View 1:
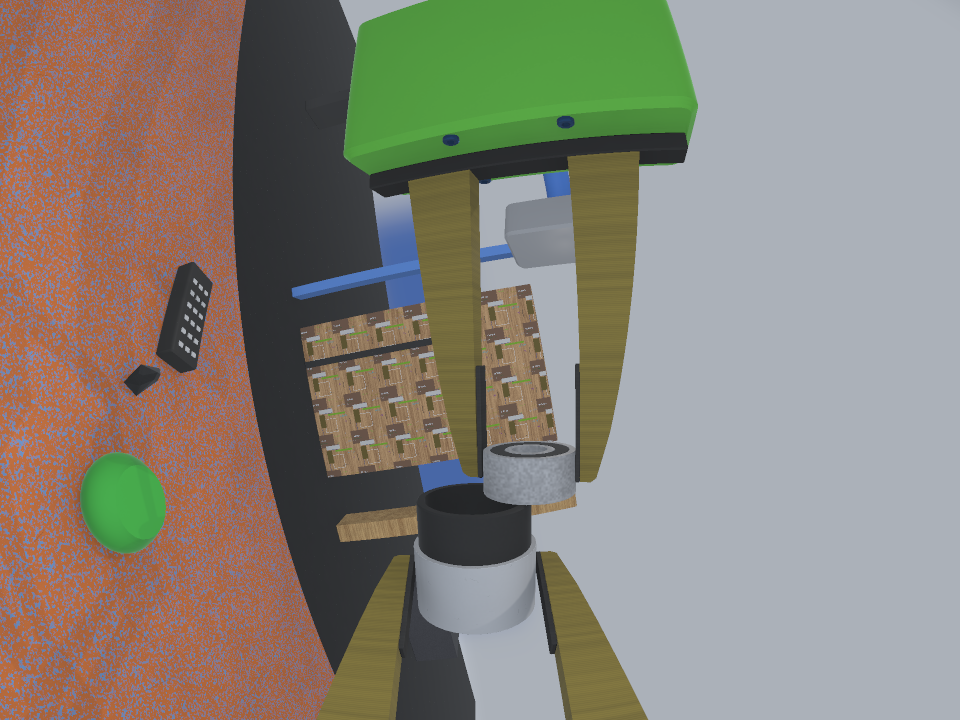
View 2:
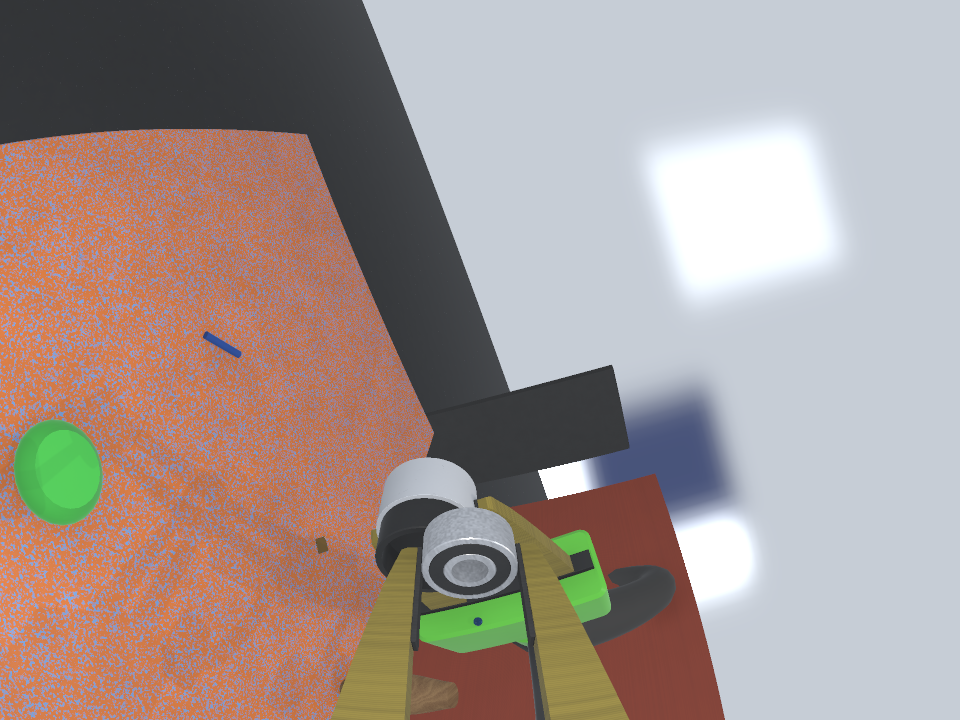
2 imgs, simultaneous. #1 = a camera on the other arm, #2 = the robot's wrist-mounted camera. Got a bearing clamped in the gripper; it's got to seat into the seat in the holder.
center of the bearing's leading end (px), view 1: (529, 490)
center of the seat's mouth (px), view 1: (473, 498)
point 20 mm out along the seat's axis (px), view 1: (472, 430)
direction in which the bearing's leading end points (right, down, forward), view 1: [0.02, 1.00, 0.01]
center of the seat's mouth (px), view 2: (425, 562)
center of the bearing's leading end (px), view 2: (468, 540)
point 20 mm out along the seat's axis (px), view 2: (422, 611)
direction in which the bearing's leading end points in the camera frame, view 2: [-0.05, -0.39, 0.92]
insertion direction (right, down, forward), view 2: [-0.05, -0.39, 0.92]
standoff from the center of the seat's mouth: 0.1 mm
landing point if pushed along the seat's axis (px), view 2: (468, 540)
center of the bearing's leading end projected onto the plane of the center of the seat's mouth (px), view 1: (529, 491)
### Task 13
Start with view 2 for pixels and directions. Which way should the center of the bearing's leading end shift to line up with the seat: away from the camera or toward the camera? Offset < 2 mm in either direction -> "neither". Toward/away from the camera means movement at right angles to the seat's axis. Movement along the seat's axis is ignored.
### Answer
away
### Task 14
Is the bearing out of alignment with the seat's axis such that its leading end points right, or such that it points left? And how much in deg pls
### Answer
0.0°
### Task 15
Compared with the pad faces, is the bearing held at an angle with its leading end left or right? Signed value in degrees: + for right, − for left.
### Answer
0.0
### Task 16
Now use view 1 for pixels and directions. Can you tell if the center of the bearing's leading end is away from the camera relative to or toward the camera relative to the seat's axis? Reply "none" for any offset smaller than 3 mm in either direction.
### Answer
away
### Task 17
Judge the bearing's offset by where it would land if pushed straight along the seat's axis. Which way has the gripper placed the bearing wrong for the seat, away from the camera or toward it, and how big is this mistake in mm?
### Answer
Away from the camera, 6.2 mm.
